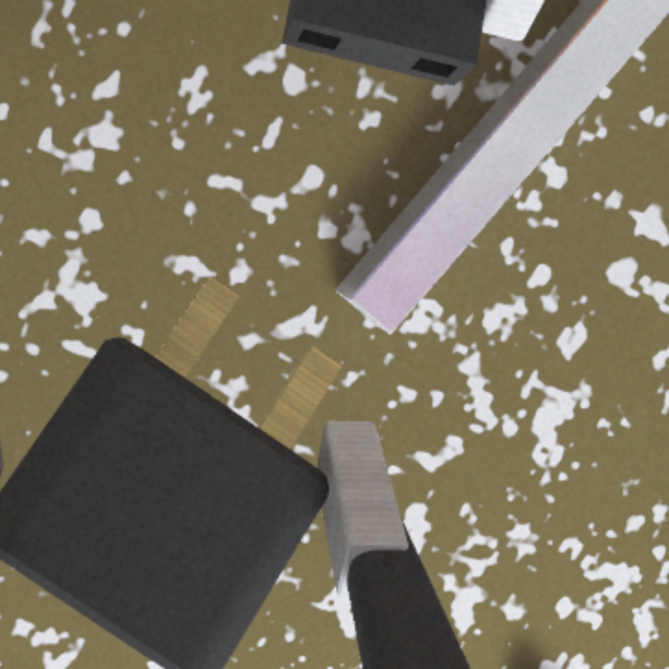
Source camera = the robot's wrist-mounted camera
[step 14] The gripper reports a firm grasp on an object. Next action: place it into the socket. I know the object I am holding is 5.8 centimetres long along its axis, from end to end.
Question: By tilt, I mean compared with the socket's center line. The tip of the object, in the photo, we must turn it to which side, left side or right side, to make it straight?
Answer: left
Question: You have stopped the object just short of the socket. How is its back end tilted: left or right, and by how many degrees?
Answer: Left, 21.7°
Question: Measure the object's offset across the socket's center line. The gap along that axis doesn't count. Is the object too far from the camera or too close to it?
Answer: Too far from the camera, by 3.1 mm.
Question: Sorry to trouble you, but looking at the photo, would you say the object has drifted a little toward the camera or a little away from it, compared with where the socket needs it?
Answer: away
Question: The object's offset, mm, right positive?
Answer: -9.5 mm
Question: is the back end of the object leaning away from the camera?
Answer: no
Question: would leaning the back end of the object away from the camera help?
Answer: yes
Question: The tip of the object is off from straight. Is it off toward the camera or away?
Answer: away
